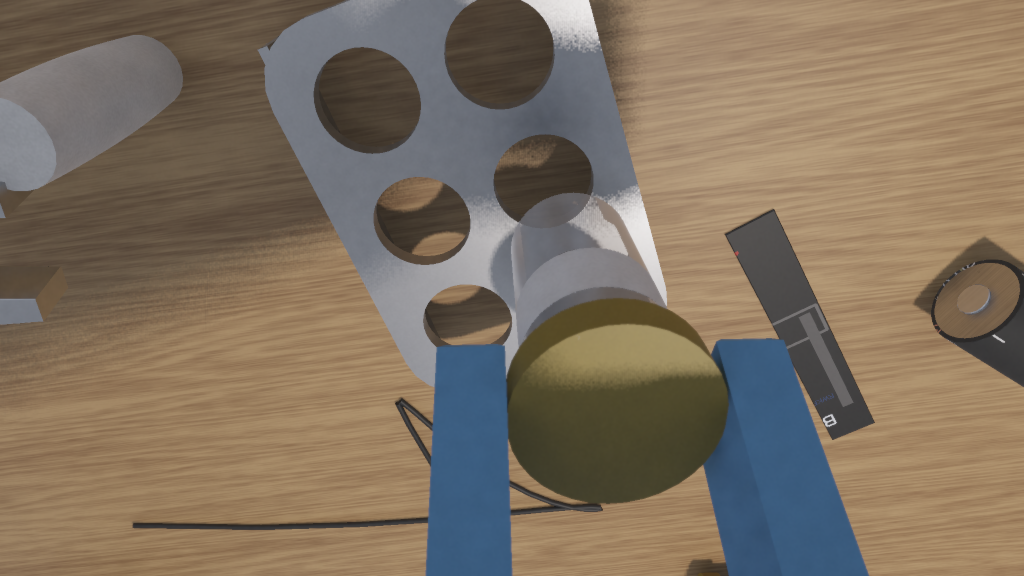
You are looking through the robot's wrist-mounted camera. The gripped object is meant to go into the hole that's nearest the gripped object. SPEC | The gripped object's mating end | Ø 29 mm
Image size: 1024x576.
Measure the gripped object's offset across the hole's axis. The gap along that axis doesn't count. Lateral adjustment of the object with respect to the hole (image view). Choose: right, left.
Left
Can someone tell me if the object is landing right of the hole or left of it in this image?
It's landing right of it.
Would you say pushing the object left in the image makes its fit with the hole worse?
No
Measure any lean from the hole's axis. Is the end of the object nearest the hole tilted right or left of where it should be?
left
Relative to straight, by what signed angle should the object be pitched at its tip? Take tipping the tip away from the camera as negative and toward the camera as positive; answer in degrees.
+4°
